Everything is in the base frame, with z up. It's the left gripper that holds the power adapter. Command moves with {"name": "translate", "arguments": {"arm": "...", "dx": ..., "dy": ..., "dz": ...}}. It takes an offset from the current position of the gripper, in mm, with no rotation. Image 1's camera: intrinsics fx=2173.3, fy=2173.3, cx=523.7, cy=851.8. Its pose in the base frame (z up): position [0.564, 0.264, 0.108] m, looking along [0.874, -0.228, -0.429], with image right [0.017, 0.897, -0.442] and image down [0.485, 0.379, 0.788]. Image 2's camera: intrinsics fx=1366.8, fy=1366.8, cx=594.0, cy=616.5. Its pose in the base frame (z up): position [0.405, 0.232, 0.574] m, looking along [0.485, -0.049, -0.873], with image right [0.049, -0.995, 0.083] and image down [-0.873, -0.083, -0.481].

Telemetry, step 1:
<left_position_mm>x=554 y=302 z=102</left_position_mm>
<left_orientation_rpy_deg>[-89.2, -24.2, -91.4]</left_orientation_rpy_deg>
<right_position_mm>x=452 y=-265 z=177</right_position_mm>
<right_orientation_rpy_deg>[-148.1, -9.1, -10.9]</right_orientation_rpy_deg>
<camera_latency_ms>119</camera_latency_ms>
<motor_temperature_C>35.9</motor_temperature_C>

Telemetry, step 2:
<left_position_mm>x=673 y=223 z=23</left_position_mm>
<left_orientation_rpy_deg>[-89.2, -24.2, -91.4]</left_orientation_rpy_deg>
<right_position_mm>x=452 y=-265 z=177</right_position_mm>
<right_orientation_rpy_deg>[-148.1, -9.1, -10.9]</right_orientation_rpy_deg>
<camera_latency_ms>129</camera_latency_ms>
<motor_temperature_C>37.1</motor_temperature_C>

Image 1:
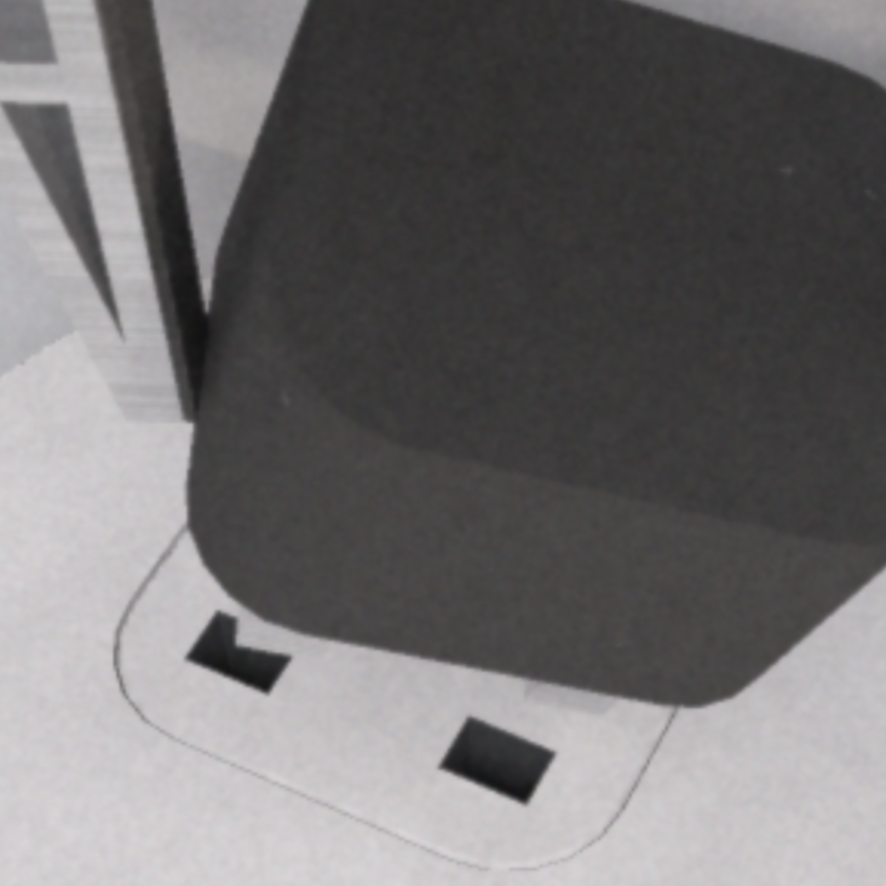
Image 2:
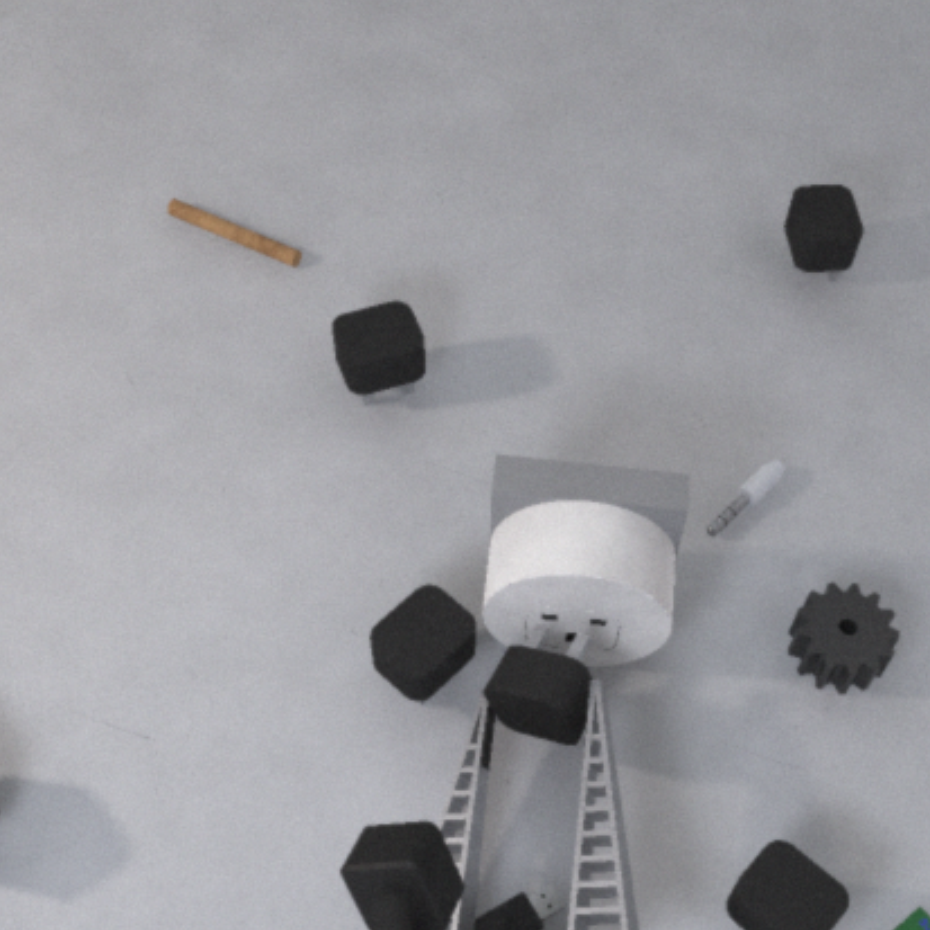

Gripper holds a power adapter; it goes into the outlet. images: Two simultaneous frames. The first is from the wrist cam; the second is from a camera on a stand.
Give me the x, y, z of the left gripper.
x=673 y=223 z=23
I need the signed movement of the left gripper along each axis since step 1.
x=119 y=-79 z=-79
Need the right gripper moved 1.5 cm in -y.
{"name": "translate", "arguments": {"arm": "right", "dx": 0, "dy": -15, "dz": 0}}
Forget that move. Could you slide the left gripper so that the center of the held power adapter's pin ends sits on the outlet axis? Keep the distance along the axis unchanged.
{"name": "translate", "arguments": {"arm": "left", "dx": 0, "dy": 0, "dz": 2}}
